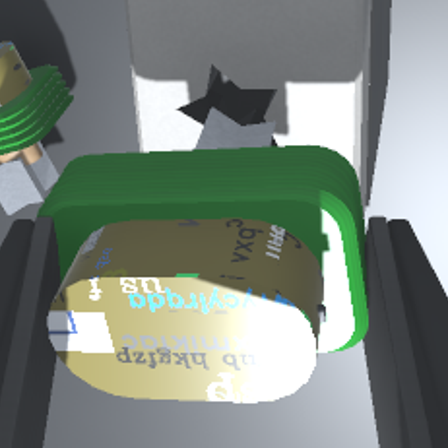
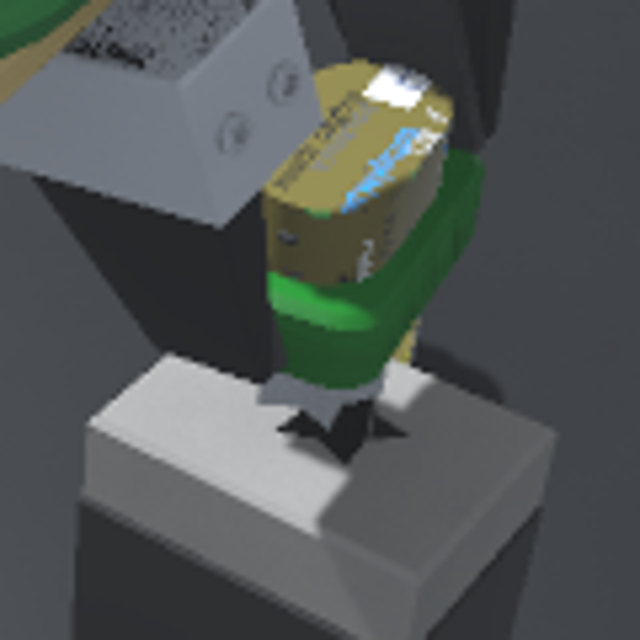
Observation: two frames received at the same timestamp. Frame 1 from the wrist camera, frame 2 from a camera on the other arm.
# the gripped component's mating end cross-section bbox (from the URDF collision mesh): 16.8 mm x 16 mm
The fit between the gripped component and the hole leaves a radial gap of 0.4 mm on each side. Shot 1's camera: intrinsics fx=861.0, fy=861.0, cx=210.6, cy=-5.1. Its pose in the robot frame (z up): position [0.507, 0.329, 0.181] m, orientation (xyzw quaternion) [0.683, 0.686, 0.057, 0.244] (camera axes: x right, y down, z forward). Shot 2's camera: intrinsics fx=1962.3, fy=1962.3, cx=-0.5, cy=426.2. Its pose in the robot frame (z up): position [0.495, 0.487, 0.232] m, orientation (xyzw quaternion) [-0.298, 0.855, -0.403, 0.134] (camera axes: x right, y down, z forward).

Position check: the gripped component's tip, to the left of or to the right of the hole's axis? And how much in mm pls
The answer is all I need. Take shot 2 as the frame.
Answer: Left, 3.8 mm

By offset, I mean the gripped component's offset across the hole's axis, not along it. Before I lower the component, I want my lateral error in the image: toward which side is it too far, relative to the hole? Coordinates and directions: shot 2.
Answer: The left.

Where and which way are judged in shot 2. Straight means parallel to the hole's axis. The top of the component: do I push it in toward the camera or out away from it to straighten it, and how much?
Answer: Out away from the camera, 3 degrees

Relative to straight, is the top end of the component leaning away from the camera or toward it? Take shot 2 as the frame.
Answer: It leans 3 degrees toward the camera.

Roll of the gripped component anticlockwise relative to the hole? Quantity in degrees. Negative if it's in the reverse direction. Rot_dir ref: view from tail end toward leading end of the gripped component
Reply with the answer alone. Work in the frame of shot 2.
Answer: +8

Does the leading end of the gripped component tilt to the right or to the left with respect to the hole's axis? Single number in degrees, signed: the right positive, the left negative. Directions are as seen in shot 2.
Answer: 0
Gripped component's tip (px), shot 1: (237, 150)
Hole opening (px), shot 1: (232, 114)
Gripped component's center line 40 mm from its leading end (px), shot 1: (178, 338)
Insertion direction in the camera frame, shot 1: [0.26, -0.41, 0.87]
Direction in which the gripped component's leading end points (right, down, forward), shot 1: [0.20, -0.39, 0.90]
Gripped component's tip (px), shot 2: (315, 387)
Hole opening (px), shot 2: (339, 419)
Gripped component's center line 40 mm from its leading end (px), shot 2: (349, 136)
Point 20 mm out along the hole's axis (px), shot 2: (358, 298)
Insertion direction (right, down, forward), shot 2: [-0.01, 0.77, 0.64]
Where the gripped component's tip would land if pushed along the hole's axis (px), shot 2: (310, 417)
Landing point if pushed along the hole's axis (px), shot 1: (245, 132)

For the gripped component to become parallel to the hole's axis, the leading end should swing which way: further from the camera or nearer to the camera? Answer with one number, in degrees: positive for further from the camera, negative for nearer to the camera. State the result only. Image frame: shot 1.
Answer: -2

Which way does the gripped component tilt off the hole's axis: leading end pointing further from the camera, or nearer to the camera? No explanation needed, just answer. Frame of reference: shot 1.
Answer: Further
